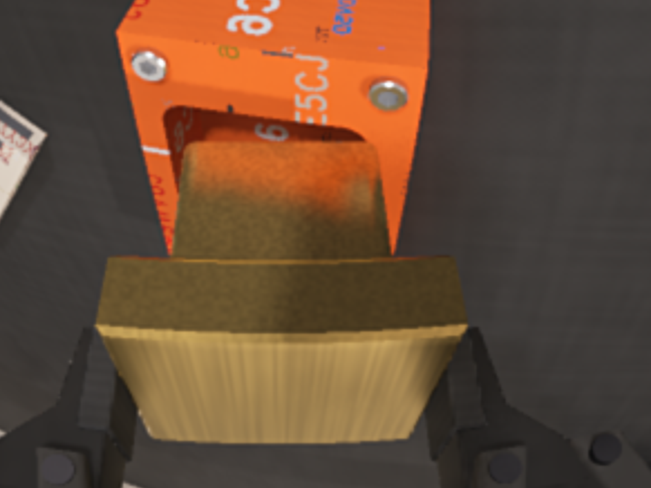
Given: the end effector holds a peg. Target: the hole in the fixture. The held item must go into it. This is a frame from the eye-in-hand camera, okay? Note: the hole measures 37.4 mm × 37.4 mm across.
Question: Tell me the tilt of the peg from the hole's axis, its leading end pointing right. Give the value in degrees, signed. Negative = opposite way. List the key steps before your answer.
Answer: Leading end at (280, 202)
30 mm back along its center line: (281, 346)
If it were straight, that would be at (243, 344)
The difference has a component of 36.4 px right
At about 6.3 px/mm, that's 36.4 / 6.3 = 5.8 mm
Its tail end leans asin(5.8 / 30) = 11° that way, so its leading end points left
=> -11
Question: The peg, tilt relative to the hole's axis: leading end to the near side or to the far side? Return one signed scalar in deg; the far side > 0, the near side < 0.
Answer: +3
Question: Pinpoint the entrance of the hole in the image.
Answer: (265, 183)
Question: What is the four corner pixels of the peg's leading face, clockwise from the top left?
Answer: (182, 141), (379, 141), (362, 248), (198, 249)
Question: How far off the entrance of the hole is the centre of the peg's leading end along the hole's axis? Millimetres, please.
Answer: 3.7 mm
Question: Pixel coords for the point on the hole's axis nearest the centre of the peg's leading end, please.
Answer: (261, 198)
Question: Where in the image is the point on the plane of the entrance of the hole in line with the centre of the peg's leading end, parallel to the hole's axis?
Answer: (284, 186)
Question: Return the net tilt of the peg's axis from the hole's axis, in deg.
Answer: 11 degrees
